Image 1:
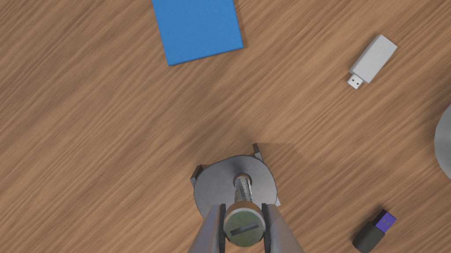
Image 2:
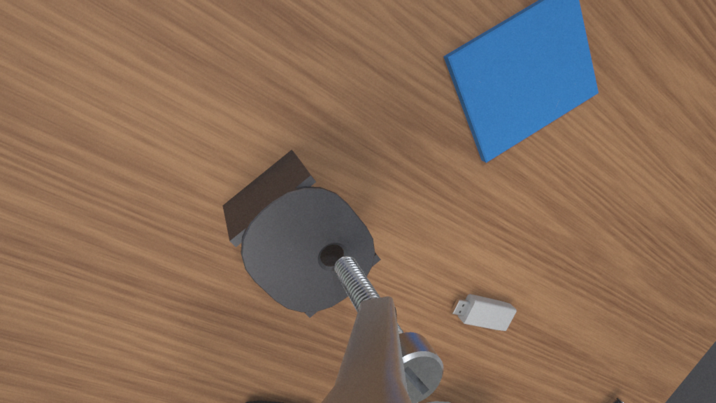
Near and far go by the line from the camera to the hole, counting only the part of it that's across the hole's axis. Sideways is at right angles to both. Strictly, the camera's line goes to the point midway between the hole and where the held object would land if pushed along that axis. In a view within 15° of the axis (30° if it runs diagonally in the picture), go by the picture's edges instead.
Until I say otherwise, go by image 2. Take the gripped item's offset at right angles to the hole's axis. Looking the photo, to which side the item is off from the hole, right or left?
Right
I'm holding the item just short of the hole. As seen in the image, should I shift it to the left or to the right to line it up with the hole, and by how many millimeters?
To the left, 1.9 mm
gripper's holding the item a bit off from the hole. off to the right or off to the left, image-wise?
to the right
